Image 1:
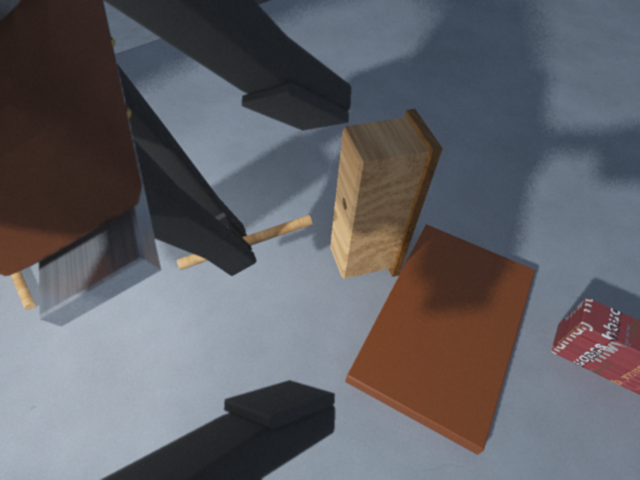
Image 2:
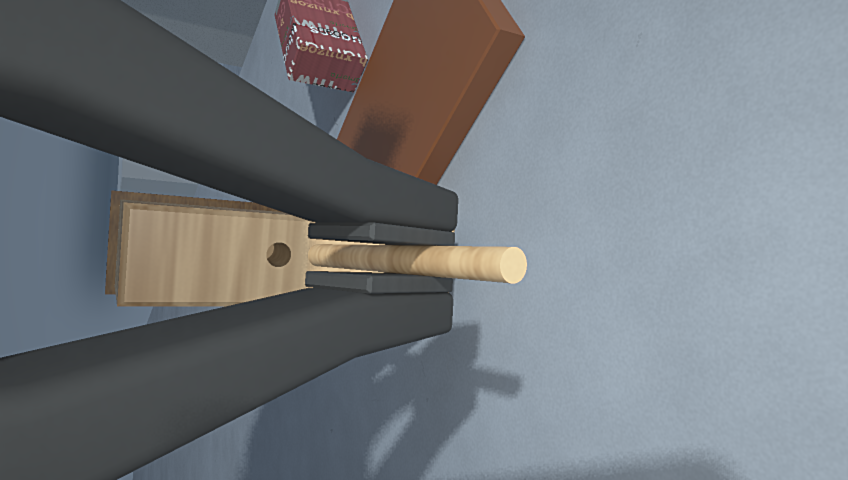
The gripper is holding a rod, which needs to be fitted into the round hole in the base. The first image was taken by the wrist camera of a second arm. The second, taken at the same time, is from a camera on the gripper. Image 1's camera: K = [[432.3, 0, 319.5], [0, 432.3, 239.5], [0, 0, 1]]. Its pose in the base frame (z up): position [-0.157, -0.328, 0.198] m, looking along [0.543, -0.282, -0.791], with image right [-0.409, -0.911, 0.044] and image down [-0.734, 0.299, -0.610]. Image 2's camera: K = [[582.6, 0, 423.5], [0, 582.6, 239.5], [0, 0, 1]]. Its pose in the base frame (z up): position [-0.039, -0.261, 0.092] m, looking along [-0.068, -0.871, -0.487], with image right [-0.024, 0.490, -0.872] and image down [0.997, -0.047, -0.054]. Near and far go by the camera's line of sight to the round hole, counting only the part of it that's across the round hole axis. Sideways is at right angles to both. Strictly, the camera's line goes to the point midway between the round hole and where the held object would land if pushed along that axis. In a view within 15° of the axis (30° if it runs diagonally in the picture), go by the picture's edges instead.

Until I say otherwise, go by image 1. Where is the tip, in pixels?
(310, 219)
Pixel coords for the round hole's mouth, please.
(344, 203)
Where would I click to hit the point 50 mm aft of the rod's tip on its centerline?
(200, 257)
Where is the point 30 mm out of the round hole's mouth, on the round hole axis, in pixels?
(279, 216)
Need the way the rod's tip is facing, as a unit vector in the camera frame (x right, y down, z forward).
[0.93, -0.33, 0.18]
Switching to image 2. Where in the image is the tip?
(318, 255)
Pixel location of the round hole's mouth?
(278, 254)
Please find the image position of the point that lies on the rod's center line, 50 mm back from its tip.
(467, 262)
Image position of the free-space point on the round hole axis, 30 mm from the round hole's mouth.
(320, 271)
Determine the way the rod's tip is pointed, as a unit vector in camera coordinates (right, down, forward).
[-0.58, 0.00, 0.82]
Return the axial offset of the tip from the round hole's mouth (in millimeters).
16 mm
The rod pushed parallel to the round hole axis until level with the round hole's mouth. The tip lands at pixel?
(296, 247)
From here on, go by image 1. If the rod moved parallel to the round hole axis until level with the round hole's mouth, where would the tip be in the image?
(345, 212)
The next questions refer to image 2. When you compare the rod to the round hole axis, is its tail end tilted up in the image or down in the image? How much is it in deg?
Up, 7°
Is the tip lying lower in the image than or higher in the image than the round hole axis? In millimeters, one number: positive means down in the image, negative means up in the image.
-3
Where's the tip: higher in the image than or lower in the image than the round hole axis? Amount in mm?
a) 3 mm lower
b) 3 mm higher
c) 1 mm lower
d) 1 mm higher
b
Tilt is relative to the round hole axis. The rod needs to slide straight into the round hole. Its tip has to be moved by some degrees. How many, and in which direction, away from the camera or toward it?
4 degrees, away from the camera.
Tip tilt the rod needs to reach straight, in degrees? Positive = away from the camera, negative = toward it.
+4°
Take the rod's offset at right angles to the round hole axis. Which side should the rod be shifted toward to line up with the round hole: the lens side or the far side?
the lens side
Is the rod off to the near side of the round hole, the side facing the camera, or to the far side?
far
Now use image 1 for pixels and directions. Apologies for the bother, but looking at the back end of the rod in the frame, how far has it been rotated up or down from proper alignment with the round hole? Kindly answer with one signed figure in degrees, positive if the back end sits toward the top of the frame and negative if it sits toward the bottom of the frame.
-8°
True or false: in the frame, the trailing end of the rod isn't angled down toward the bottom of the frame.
False
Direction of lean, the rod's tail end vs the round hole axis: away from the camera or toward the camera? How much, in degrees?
Away, 1°
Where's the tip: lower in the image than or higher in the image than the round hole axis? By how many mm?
Lower, 4 mm
